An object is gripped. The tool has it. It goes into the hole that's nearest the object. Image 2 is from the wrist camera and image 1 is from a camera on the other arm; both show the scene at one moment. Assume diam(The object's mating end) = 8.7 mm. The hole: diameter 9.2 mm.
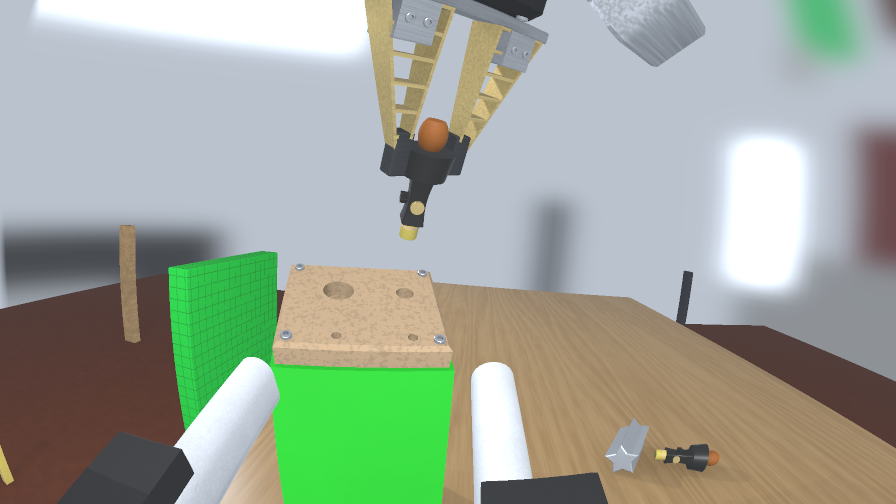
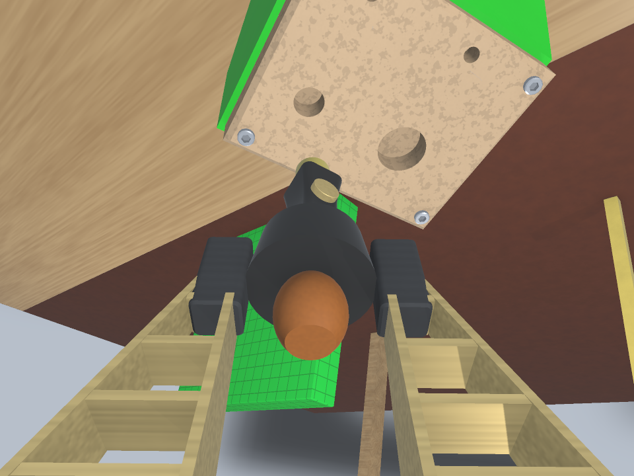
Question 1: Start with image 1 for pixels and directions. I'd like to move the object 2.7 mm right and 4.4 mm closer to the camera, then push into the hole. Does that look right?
Not yet. Tilt the object's back end 5 deg left, pivoting on its tip. Then make that move, and guide it straight in.
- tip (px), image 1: [407, 236]
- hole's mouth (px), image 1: [404, 293]
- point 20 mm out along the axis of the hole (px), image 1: [409, 259]
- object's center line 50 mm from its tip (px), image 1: [432, 137]
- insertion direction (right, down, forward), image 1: [-0.17, 0.86, 0.47]
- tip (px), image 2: [312, 171]
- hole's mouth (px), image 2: [309, 102]
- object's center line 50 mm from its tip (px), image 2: [310, 309]
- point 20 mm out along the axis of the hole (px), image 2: [313, 134]
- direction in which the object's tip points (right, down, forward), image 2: [0.00, -0.60, 0.80]
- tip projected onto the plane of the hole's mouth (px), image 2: [306, 118]
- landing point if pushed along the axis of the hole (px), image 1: [400, 287]
